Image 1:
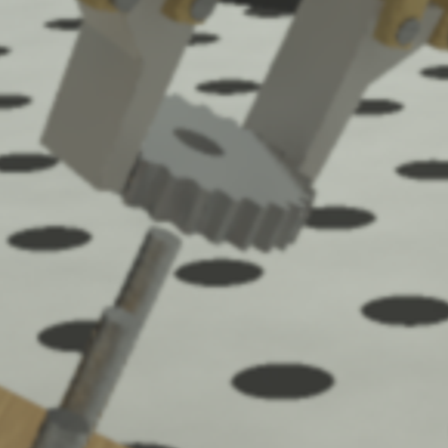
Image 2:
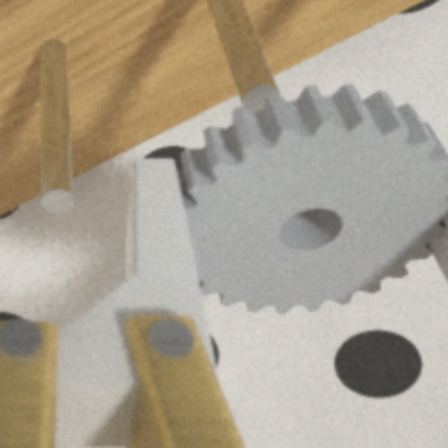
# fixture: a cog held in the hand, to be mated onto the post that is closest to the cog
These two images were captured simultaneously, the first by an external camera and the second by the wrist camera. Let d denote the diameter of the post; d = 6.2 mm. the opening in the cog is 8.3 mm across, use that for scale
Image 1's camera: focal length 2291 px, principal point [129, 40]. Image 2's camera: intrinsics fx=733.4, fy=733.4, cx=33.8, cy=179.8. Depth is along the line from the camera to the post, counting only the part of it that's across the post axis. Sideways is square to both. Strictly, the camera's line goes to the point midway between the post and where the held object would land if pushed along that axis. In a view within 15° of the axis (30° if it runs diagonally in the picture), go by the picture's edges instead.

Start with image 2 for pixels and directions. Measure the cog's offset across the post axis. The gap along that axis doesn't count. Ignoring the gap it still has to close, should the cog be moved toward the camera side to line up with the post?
No
